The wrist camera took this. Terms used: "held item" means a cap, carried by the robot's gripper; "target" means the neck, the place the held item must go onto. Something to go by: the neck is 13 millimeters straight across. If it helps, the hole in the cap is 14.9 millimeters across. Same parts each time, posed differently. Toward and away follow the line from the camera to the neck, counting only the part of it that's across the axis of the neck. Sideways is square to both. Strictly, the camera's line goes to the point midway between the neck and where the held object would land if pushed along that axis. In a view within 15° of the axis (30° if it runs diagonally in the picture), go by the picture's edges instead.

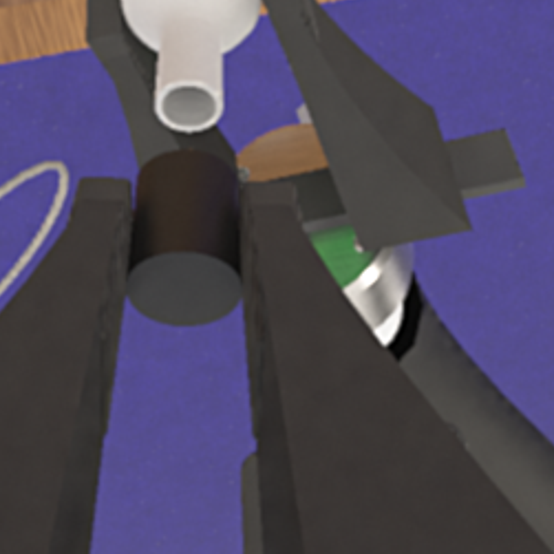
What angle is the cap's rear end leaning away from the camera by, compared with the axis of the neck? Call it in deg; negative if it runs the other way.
0
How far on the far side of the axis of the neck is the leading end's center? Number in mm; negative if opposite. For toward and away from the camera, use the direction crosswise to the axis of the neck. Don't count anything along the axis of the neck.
0.0
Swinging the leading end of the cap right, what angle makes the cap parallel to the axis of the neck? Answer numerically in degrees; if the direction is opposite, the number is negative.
0
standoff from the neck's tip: 19.0 mm

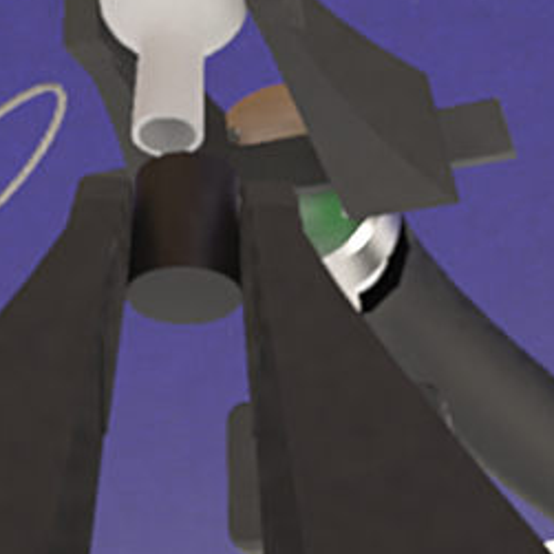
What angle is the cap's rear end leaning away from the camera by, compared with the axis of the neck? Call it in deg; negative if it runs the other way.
0
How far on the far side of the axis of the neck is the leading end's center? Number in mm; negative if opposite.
-2.6
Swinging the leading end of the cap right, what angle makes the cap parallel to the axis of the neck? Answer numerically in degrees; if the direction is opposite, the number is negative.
0
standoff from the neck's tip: 11.0 mm

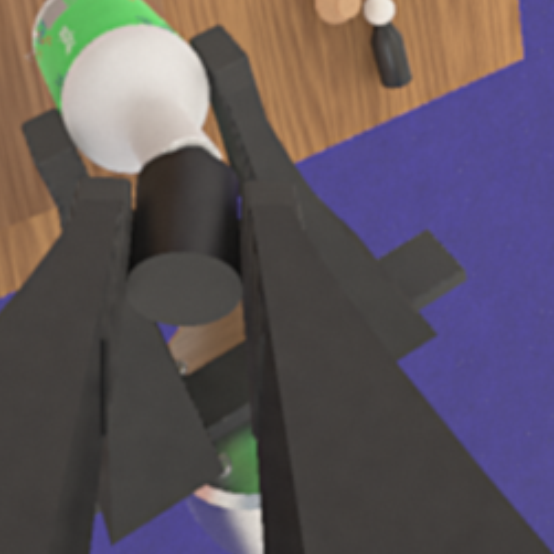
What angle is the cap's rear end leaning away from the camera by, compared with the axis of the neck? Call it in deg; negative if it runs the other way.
9
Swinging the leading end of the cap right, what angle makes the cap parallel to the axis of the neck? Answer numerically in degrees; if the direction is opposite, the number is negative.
-27
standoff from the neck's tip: 4.2 mm

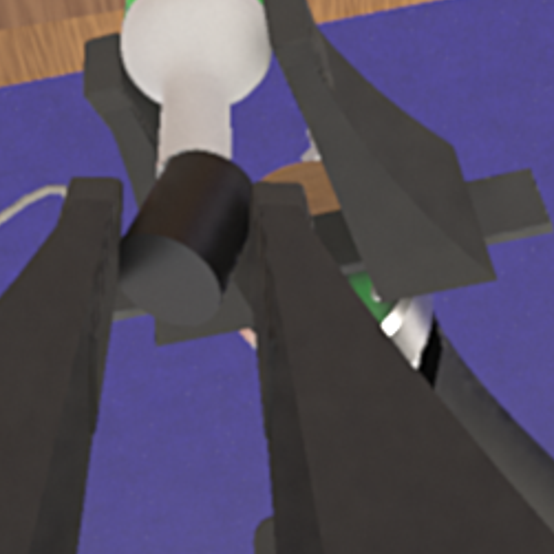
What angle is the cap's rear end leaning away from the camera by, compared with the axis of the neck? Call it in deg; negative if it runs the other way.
-6
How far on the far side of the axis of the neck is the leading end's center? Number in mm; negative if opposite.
-0.2
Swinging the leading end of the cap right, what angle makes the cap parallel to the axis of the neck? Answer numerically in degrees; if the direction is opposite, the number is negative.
-20
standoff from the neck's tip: 3.5 mm

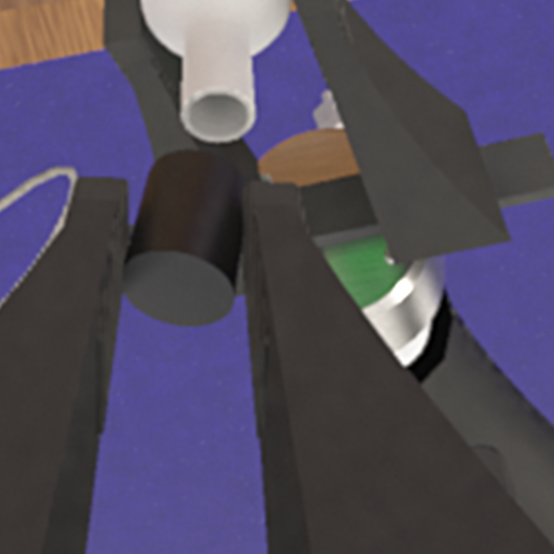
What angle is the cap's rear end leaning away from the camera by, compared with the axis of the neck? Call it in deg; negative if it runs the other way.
0
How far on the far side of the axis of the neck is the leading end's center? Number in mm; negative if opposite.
7.2
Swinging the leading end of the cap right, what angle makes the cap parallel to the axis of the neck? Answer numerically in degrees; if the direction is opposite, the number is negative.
-9
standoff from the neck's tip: 9.2 mm

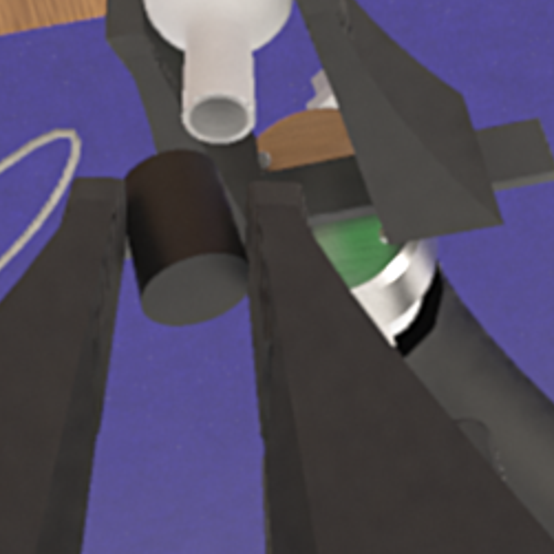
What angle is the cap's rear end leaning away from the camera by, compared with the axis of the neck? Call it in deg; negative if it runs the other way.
0
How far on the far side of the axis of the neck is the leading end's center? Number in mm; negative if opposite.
4.7
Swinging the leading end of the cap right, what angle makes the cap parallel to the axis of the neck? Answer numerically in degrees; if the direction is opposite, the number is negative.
15
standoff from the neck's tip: 10.6 mm

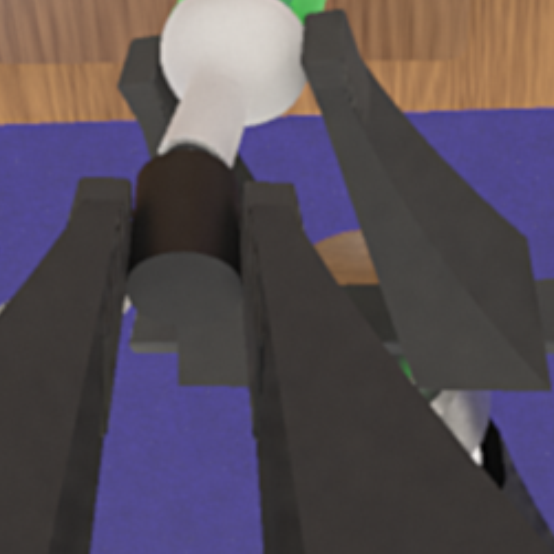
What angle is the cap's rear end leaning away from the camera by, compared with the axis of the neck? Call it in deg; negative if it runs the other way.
2
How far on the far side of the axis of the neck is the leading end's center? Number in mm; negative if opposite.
0.4
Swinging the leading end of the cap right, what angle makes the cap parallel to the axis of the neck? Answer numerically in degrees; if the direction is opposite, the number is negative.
15
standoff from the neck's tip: 3.9 mm

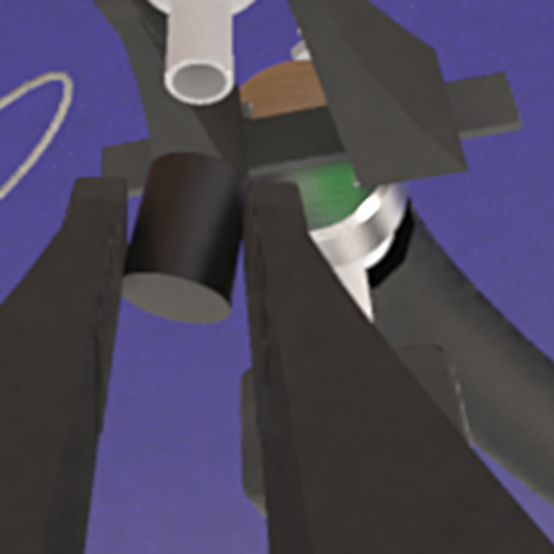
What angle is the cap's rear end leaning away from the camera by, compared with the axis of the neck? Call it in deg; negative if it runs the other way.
7
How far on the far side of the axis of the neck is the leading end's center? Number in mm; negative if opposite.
-1.6
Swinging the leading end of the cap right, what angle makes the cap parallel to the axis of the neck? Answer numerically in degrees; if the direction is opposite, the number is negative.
-11
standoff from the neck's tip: 22.5 mm
